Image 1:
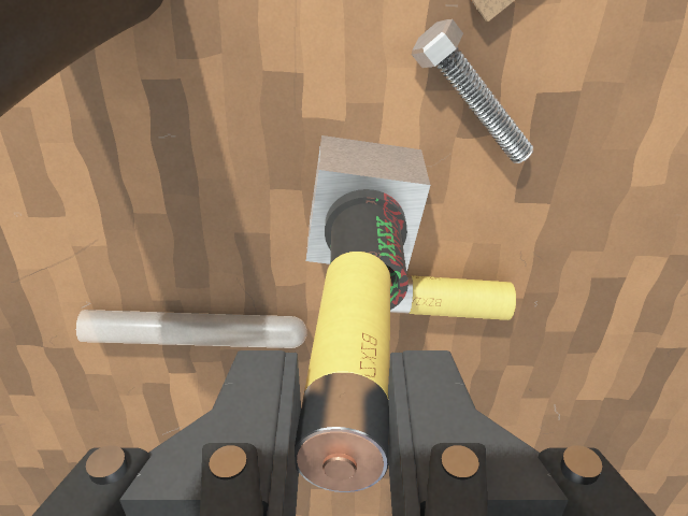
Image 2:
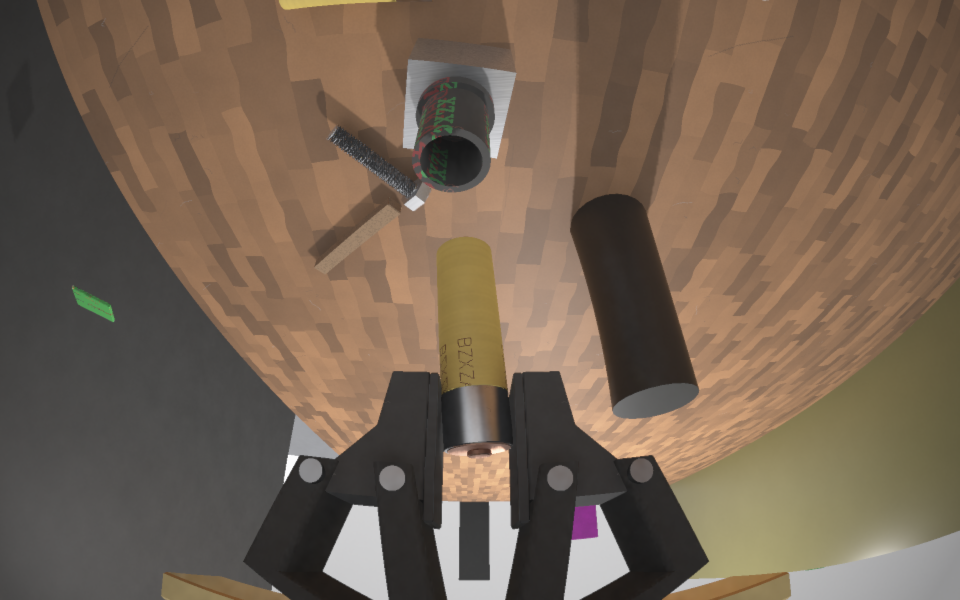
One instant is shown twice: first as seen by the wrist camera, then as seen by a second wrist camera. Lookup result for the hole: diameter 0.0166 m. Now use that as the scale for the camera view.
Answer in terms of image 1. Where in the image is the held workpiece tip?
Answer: x=358, y=278

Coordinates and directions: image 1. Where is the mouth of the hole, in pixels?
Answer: x=368, y=286

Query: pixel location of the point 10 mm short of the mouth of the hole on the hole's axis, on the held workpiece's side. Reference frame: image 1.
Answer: x=370, y=311

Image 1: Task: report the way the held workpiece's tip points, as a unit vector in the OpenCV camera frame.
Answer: [0.08, -0.52, 0.85]

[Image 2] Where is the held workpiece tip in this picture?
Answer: x=463, y=253

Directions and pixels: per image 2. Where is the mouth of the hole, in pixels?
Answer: x=451, y=161

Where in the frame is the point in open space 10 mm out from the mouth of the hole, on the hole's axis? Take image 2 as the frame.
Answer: x=449, y=184

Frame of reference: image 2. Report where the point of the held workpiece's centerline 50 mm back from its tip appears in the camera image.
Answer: x=479, y=450

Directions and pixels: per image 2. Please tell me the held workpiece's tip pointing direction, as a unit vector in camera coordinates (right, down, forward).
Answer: [-0.08, -0.84, 0.54]

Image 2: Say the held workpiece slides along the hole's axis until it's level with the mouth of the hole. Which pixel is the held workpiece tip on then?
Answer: x=465, y=208

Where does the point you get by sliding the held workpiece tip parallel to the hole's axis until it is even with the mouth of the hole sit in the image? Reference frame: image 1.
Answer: x=356, y=234

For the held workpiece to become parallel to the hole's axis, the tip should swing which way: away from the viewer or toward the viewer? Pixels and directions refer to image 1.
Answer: Toward

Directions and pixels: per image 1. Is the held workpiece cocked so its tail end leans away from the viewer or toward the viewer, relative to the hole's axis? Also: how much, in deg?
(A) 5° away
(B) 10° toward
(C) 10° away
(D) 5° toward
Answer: D

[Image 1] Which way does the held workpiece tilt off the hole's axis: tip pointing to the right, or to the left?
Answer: Right

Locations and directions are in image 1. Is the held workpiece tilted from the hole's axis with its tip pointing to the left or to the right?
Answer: Right

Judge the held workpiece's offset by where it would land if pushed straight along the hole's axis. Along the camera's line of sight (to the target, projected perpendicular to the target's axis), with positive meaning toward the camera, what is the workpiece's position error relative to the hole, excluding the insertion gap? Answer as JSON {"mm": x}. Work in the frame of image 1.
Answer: {"mm": 16.6}

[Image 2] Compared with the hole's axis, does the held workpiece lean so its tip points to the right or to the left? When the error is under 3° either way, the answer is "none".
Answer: Left

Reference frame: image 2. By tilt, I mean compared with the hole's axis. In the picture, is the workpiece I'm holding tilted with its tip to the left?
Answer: Yes

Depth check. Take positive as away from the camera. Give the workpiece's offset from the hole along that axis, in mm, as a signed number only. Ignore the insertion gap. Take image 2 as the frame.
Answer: +16.2

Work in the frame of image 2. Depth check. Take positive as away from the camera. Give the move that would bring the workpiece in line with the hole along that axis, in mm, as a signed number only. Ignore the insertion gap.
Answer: -16.2
